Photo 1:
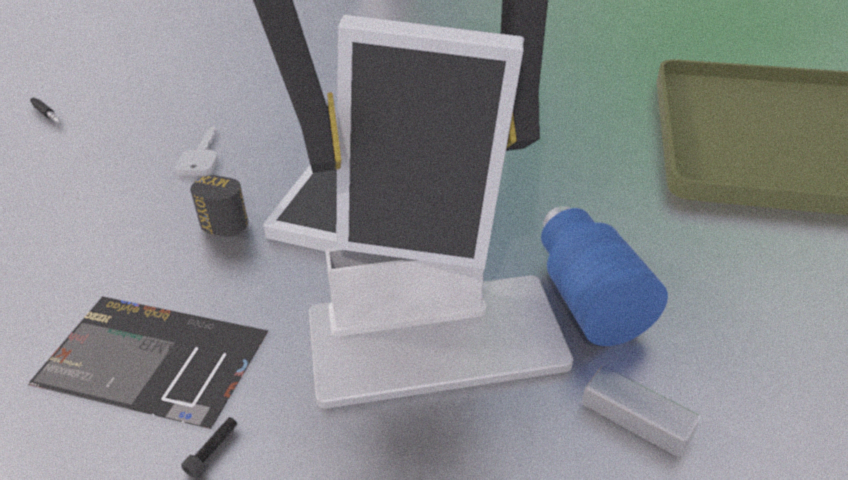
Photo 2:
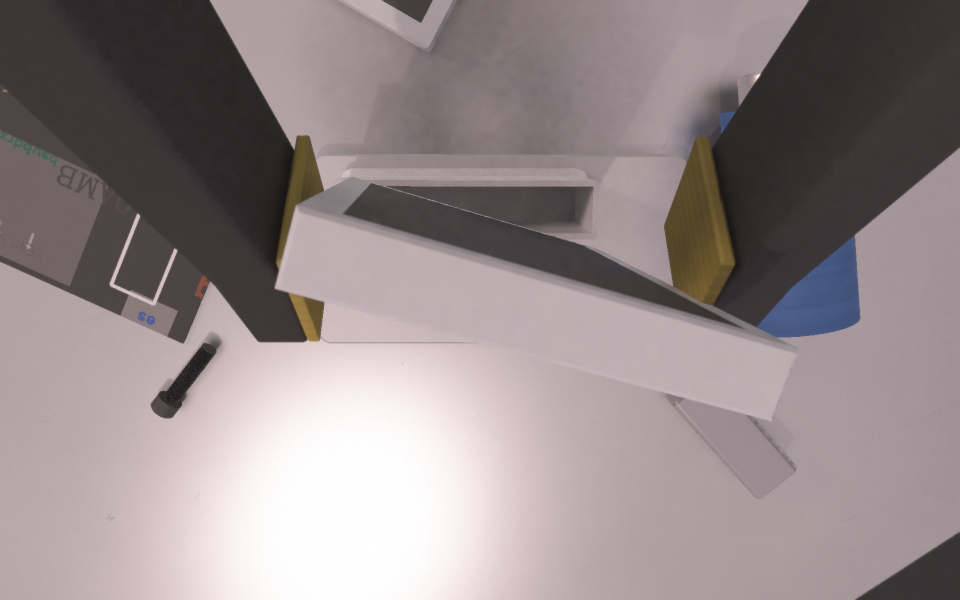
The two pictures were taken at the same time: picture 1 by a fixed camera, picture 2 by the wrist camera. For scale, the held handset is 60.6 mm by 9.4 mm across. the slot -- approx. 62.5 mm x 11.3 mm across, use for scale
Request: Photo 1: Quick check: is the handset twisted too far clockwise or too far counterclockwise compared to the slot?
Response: clockwise

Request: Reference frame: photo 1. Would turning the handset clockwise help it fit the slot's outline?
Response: No.

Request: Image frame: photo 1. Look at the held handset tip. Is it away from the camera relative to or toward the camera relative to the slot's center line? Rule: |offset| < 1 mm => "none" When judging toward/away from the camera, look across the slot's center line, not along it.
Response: toward

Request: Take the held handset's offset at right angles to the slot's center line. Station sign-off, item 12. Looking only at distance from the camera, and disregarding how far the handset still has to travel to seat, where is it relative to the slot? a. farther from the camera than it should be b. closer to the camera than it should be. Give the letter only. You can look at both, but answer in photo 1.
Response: b

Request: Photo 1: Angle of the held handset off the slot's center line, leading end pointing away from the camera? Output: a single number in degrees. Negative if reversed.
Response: -1

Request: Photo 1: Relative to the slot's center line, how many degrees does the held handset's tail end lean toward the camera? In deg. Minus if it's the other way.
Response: -1

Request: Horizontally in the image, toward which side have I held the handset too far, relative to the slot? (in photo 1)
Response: The right.

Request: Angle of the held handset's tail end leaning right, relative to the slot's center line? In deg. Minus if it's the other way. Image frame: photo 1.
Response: 5

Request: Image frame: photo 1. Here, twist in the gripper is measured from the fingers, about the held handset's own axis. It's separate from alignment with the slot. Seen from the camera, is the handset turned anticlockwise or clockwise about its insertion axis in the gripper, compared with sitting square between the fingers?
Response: Clockwise

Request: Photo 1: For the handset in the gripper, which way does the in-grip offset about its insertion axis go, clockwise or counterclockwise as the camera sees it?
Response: clockwise
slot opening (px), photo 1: (404, 250)
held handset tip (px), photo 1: (411, 252)
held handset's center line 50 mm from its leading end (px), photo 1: (420, 149)
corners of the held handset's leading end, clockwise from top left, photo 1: (342, 236), (483, 255), (482, 268), (338, 249)
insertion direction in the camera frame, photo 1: [0.02, 0.76, 0.65]
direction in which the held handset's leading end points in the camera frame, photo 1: [-0.08, 0.77, 0.63]
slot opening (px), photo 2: (462, 210)
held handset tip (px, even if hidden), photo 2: (471, 232)
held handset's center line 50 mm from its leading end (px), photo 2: (498, 262)
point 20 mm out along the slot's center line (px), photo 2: (461, 217)
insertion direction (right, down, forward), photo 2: [-0.01, -0.19, 0.98]
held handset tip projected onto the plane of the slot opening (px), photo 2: (471, 231)
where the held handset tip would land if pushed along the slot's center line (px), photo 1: (411, 257)

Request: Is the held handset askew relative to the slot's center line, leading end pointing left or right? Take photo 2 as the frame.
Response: left

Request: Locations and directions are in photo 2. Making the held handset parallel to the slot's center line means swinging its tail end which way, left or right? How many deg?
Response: left, 6°

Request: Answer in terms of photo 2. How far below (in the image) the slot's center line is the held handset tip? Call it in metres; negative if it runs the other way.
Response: 0.005

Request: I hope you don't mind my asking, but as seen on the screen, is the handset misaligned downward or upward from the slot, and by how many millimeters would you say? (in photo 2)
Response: Downward, 5 mm
